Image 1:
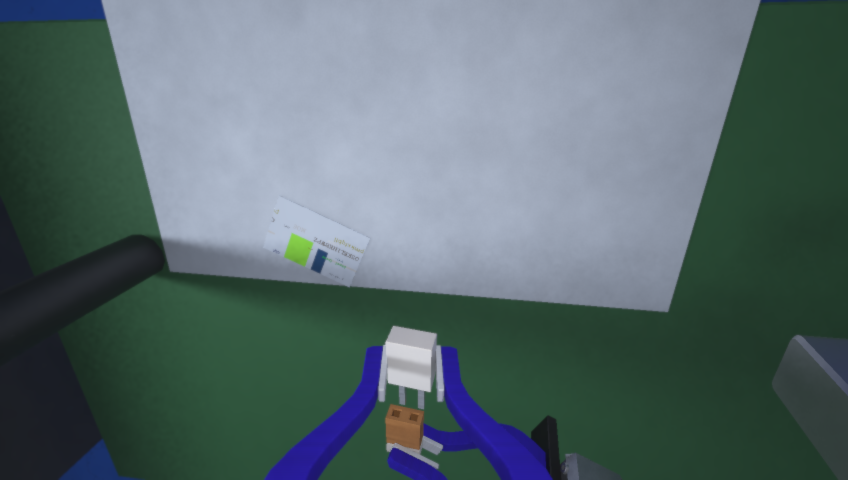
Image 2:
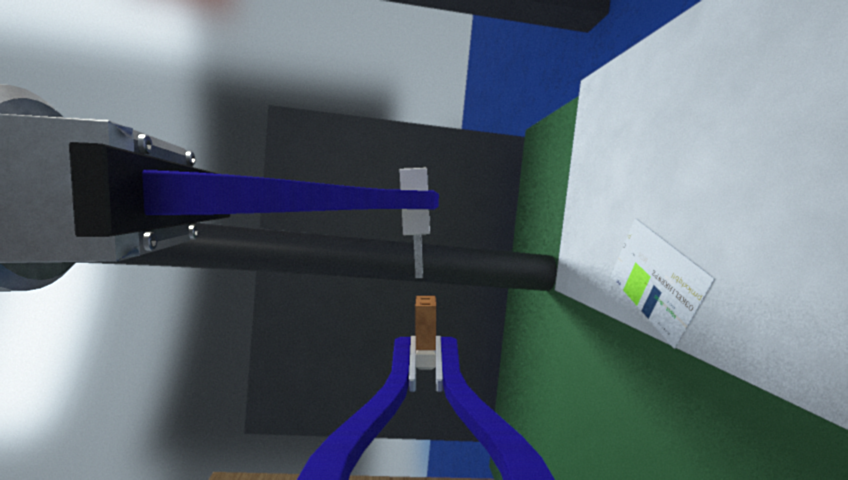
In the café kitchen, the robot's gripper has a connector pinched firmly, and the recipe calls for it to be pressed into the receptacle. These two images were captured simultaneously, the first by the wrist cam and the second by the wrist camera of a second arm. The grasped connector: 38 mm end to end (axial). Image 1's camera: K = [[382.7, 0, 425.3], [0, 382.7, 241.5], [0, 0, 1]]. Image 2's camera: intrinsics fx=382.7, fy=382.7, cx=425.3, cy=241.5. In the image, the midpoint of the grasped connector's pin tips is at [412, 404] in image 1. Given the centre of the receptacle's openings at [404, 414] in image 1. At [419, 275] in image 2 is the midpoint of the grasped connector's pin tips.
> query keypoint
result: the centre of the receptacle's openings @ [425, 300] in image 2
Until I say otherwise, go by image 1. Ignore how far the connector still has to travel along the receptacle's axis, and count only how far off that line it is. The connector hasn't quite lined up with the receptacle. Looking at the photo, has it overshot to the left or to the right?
It has overshot to the right.
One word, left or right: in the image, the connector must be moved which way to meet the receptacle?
left
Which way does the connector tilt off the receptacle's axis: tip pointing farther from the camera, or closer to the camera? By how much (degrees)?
Farther, 3°
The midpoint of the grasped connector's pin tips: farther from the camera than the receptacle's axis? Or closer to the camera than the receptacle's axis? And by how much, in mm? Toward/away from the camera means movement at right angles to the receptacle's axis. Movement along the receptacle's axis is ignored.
Closer, 3 mm
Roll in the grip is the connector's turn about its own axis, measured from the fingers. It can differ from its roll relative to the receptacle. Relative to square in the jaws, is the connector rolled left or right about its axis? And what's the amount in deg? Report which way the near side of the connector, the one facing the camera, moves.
Left, 15°
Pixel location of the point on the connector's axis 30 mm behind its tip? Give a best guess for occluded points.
[411, 352]
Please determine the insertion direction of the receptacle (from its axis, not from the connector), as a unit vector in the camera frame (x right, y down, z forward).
[-0.02, 0.89, 0.46]
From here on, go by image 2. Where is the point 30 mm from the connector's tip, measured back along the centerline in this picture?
[415, 192]
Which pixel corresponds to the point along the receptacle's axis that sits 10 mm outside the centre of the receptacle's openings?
[425, 274]
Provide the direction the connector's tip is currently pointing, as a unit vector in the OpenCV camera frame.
[0.05, 0.99, 0.10]
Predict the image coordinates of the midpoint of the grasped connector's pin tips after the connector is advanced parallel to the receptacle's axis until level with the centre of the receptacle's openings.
[419, 303]
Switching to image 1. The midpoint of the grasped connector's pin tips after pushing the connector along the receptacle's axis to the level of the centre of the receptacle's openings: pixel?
[412, 420]
